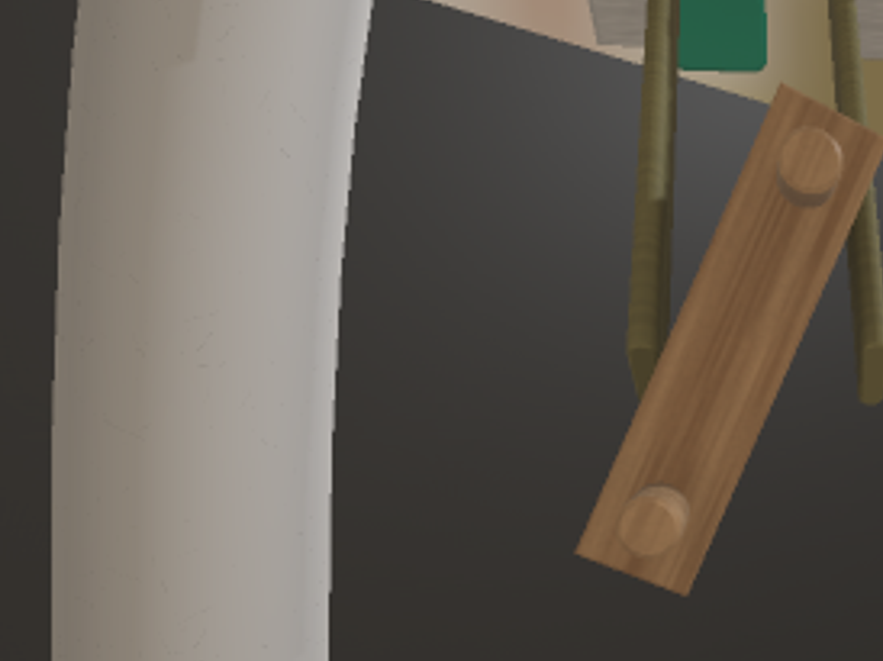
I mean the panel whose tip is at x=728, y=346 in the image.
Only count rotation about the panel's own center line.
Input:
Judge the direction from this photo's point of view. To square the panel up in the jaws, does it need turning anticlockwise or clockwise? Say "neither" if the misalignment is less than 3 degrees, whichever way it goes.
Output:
Anticlockwise
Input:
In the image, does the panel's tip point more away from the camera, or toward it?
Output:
Toward
